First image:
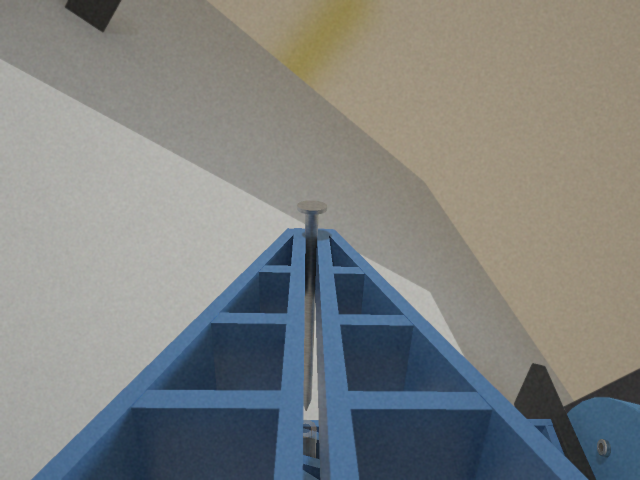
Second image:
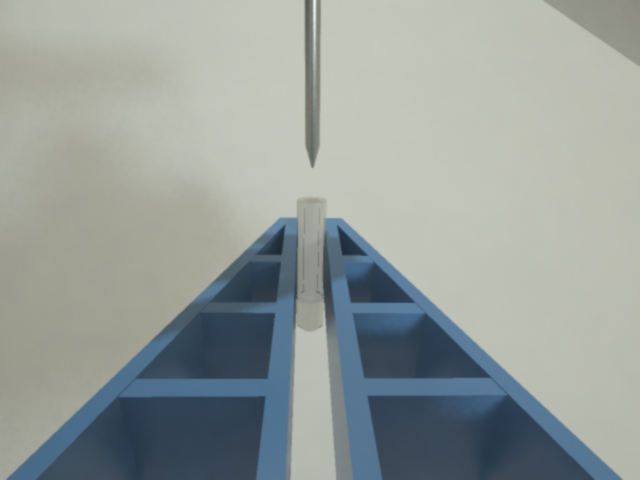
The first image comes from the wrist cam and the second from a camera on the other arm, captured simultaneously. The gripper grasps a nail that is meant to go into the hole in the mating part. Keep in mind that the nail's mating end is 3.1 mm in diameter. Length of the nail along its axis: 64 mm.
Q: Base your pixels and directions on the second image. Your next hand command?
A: It's lined up and straight, so guide it straight in.
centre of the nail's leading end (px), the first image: [306, 410]
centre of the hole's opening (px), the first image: [305, 428]
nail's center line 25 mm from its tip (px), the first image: [308, 341]
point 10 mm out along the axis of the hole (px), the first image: [305, 403]
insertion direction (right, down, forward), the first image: [-0.02, 0.92, 0.39]
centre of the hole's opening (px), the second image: [311, 200]
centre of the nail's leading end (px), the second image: [312, 167]
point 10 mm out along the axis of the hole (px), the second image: [312, 154]
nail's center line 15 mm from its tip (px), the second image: [312, 94]
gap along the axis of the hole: 7.1 mm
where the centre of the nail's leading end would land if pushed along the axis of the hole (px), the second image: [312, 200]
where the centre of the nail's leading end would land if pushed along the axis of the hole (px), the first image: [306, 428]

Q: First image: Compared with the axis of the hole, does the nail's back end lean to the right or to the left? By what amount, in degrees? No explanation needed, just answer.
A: right, 1°

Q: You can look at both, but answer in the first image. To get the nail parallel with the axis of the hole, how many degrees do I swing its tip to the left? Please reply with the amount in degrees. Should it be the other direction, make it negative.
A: -1
